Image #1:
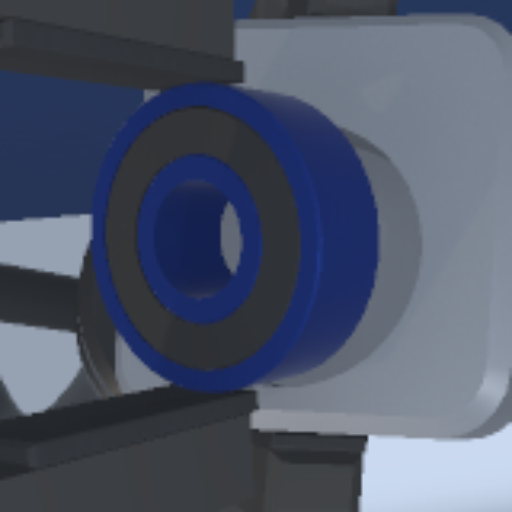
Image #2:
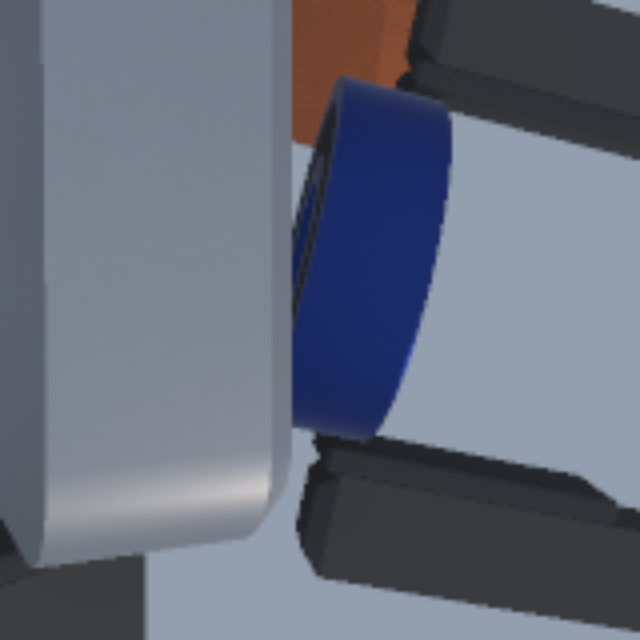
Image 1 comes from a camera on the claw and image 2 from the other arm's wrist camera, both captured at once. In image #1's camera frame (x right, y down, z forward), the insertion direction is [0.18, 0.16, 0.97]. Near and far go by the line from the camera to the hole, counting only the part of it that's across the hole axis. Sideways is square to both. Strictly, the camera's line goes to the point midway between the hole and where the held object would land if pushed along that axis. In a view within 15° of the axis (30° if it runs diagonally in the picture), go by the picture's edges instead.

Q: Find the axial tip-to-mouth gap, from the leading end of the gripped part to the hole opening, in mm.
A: 8.3 mm
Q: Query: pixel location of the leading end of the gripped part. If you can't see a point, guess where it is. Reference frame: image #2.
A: x=299, y=246
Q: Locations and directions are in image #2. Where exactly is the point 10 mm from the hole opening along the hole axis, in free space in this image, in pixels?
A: x=317, y=246
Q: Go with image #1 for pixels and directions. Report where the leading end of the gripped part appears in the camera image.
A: x=261, y=237
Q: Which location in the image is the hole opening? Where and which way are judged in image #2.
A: x=209, y=248
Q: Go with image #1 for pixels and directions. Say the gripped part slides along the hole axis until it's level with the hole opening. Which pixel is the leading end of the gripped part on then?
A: x=290, y=251
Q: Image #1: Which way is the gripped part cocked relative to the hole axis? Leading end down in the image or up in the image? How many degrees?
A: up, 19°
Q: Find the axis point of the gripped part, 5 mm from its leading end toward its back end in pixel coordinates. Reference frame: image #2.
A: x=353, y=259
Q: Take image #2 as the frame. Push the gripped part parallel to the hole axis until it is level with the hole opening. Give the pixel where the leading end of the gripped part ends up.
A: x=209, y=248
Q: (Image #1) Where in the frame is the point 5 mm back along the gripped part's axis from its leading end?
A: x=228, y=238
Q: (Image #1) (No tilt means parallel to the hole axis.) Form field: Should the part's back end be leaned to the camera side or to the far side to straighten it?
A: The back end should be leaned 10° to the camera side.
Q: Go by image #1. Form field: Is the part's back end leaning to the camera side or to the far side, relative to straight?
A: The back end leans 10° to the far side.
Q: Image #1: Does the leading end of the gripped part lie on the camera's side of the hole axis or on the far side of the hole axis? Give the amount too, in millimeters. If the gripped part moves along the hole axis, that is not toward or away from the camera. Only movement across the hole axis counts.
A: 0.0 mm
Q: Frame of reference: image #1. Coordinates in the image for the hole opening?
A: x=290, y=251
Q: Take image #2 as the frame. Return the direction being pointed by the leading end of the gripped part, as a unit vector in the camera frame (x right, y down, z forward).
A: [-0.95, -0.23, -0.21]
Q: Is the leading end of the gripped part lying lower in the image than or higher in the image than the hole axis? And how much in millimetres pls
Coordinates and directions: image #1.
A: 0.0 mm
